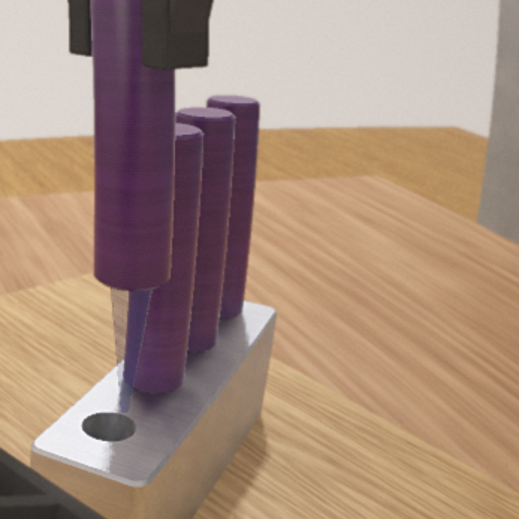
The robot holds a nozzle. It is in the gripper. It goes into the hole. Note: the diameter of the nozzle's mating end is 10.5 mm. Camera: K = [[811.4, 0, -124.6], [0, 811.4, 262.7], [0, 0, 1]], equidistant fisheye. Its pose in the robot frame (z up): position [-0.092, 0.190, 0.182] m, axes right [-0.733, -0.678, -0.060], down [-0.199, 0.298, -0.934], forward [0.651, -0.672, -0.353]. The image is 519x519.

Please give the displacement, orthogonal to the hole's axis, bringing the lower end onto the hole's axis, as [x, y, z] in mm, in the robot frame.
[6.4, -5.1, 0.0]
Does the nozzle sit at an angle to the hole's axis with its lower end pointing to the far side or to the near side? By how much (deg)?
0°
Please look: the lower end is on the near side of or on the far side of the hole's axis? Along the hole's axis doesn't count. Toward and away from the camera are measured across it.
Near side
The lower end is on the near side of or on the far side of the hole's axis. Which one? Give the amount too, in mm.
7.4 mm to the near side
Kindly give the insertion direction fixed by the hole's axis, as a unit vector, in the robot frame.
[0.00, 0.00, -1.00]
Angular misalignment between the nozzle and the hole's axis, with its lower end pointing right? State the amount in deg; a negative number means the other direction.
1
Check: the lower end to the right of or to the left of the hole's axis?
Right
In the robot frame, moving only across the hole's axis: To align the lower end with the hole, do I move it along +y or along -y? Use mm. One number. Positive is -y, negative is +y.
5.1
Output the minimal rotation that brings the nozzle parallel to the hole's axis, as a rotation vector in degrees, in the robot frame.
[0, -1, 0]
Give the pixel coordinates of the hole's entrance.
[108, 426]
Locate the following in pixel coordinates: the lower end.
[124, 410]
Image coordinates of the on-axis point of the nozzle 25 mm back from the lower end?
[129, 319]
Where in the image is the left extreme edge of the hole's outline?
[81, 424]
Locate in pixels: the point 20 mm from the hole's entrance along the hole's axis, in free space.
[114, 359]
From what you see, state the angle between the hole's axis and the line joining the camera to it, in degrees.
58
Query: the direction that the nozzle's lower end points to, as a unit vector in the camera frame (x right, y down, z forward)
[0.08, 0.93, 0.35]
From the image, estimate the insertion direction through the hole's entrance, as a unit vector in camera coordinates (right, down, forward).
[0.06, 0.93, 0.35]
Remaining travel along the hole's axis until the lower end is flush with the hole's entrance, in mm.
9.6 mm
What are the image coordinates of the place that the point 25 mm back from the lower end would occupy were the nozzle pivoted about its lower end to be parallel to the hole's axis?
[131, 320]
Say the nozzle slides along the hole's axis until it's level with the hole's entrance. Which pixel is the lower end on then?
[121, 442]
